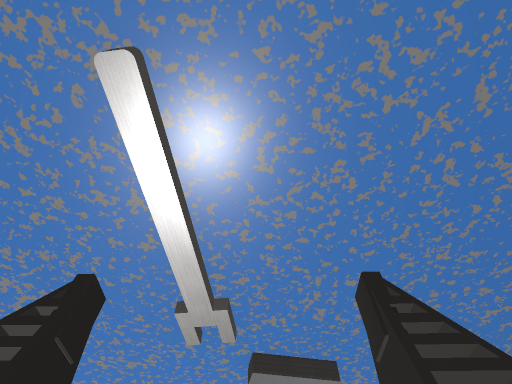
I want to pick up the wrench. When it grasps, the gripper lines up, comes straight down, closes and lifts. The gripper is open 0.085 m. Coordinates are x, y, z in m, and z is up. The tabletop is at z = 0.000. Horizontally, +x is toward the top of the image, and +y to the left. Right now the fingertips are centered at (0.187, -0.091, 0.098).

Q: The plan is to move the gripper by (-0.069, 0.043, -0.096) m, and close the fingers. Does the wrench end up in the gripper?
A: Yes.

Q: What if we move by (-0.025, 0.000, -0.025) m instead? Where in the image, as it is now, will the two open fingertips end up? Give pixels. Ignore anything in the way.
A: (141, 280) and (331, 279)

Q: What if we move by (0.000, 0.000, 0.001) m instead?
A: (99, 290) and (358, 288)

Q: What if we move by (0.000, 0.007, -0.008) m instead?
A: (93, 267) and (331, 265)

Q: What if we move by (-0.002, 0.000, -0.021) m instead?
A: (126, 247) and (341, 245)

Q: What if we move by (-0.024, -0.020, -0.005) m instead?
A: (174, 317) and (391, 315)

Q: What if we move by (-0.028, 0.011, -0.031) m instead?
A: (123, 272) and (303, 271)

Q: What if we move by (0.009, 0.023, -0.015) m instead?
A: (49, 234) and (285, 232)
